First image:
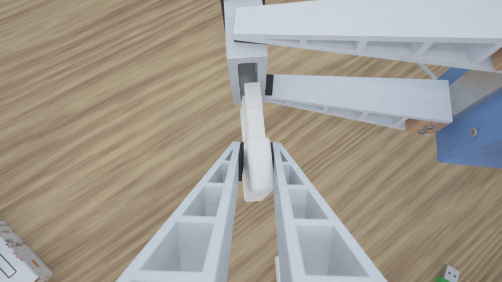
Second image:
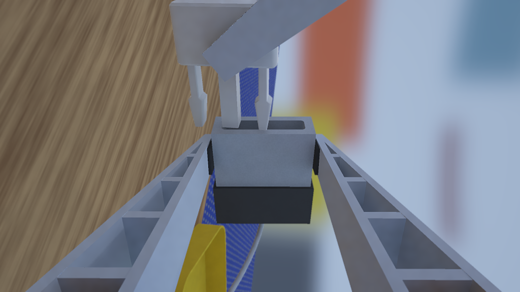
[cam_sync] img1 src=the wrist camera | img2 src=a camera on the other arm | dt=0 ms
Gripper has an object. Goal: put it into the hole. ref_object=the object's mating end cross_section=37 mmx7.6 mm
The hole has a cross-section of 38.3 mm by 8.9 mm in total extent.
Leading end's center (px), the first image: (249, 97)
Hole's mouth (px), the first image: (248, 84)
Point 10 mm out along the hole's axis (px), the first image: (249, 103)
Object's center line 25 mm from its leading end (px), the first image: (253, 142)
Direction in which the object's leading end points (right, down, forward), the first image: [-0.08, -0.95, 0.30]
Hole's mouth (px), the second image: (263, 124)
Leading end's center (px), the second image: (231, 124)
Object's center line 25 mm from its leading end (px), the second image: (228, 72)
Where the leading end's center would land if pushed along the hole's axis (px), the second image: (231, 124)
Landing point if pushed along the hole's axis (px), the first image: (249, 97)

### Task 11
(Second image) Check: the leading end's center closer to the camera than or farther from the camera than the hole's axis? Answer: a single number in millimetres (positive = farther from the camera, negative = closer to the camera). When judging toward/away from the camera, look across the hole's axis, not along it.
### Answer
1

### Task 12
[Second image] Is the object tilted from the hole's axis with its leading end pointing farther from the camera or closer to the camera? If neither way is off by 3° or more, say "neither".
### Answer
neither

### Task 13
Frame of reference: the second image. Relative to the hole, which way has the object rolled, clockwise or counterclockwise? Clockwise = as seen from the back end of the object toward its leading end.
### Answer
Clockwise

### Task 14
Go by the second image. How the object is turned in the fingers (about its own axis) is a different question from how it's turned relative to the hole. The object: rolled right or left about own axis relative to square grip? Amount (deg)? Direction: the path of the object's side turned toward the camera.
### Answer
6° left

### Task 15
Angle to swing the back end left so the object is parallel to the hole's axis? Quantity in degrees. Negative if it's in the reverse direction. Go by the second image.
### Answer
0

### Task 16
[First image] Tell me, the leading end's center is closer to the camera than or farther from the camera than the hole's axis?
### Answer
Farther

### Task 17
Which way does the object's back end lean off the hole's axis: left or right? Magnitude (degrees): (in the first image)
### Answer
1° right
